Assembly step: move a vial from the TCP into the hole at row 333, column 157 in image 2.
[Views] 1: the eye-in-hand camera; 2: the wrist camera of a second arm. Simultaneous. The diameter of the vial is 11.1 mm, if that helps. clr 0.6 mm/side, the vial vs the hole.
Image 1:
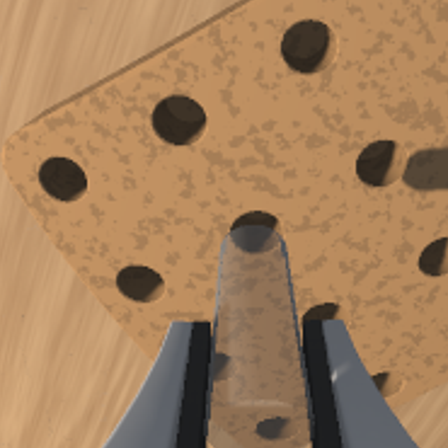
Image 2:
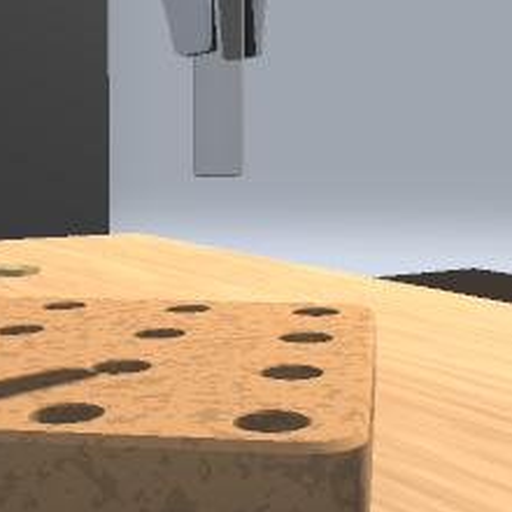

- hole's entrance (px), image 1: x=257, y=233
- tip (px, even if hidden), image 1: x=253, y=249
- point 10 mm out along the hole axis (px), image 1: x=258, y=254
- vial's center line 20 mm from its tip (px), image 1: x=255, y=317
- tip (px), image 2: x=217, y=175
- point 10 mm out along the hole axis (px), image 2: x=157, y=290
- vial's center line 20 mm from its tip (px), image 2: x=218, y=84
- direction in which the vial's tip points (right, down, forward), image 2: [-0.01, 1.00, 0.08]
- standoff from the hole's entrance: 36.8 mm
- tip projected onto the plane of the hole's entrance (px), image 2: x=217, y=342
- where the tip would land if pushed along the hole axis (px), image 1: x=253, y=169
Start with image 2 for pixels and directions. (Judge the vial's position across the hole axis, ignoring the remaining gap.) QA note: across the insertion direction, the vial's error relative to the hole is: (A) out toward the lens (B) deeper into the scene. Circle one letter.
A
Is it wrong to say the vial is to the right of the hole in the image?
No
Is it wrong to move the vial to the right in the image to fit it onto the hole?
Yes
